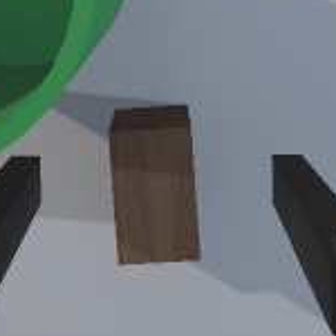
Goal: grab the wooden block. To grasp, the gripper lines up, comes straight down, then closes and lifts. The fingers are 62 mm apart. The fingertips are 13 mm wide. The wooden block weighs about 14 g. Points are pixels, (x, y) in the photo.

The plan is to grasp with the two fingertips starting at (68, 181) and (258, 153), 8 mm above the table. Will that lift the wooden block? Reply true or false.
true
